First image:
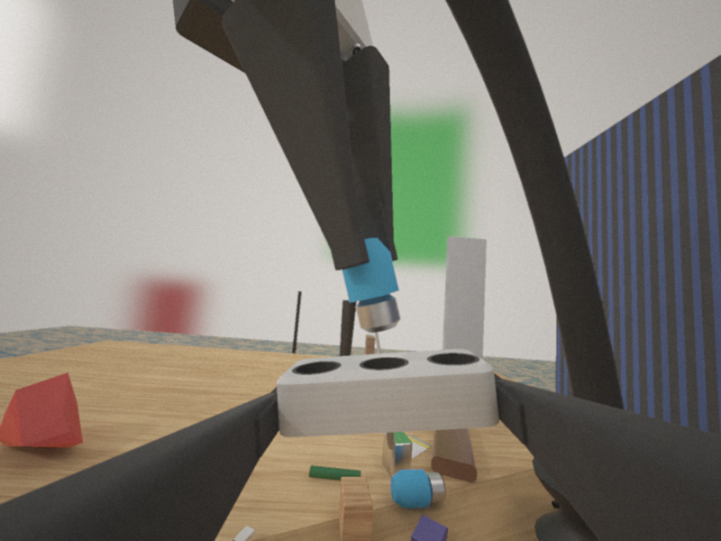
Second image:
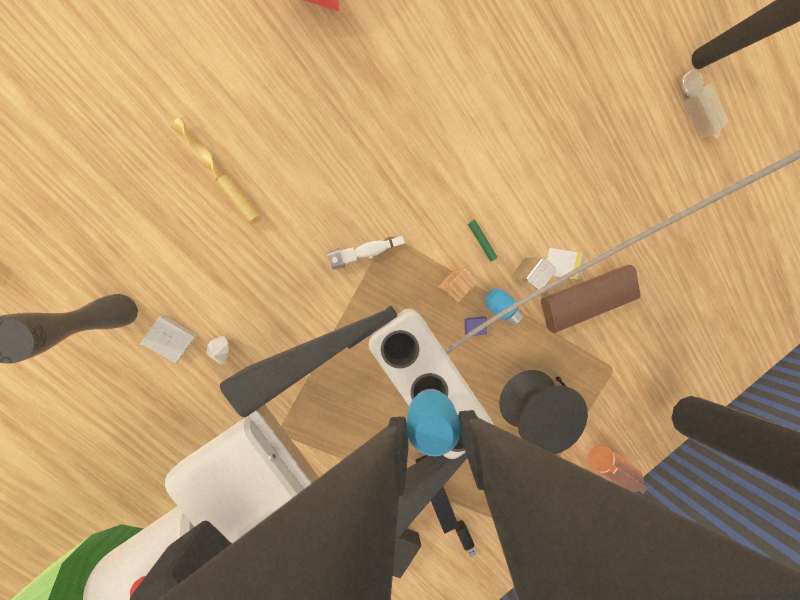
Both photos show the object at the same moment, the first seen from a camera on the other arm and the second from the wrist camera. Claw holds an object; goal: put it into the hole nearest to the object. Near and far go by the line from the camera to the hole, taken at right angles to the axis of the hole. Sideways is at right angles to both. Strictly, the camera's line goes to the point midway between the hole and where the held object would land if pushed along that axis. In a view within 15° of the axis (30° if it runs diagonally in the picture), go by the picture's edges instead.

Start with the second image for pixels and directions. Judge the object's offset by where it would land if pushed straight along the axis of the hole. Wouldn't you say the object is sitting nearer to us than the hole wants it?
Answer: No
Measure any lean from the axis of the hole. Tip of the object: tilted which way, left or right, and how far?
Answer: 4° to the right
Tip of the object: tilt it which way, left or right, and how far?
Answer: 4° to the left
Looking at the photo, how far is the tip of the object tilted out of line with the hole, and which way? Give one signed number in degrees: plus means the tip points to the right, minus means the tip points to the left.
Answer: 4°
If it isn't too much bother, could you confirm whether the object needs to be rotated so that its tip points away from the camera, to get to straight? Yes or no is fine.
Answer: No
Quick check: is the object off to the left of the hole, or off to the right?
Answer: It's off to the left.
